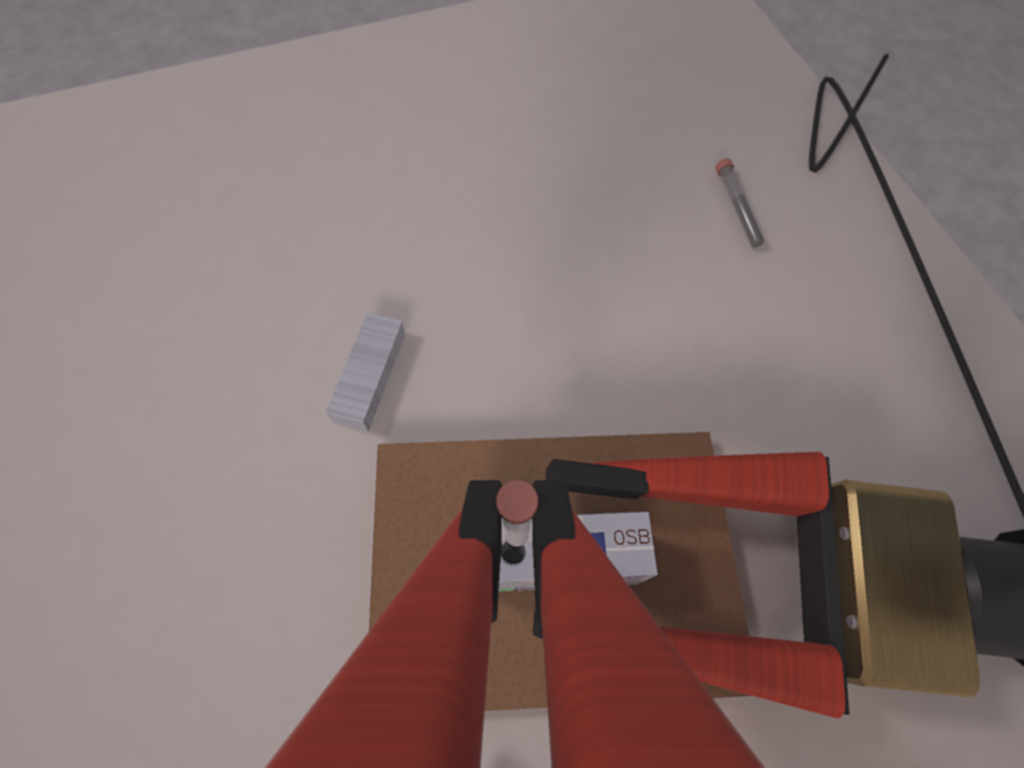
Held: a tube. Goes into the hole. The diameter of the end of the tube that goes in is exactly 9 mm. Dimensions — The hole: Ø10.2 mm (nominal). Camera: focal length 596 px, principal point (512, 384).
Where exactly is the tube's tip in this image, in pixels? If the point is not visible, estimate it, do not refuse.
(517, 533)

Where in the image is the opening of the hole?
(513, 551)

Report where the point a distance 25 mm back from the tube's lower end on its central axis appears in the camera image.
(517, 523)

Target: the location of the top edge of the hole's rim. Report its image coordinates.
(513, 538)

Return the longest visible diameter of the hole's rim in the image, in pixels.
26

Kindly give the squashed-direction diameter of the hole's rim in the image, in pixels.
25

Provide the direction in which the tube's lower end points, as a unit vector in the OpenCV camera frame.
[0.01, 0.37, 0.93]

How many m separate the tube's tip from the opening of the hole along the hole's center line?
Hard to tell from nearly end-on: roughly 0.0100 to 0.0360 m. A side view would help.

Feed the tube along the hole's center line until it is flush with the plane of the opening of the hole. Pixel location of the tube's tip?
(514, 546)

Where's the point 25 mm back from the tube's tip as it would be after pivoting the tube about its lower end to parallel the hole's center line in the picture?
(519, 519)

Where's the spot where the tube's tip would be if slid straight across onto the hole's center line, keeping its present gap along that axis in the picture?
(515, 539)

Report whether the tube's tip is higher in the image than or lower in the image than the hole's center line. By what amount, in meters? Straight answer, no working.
0.0020 m higher

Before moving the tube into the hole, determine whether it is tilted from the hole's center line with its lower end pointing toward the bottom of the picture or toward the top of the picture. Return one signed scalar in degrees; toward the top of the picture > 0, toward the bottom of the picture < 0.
3

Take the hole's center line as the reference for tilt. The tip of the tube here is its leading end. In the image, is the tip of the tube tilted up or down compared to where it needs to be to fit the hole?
up
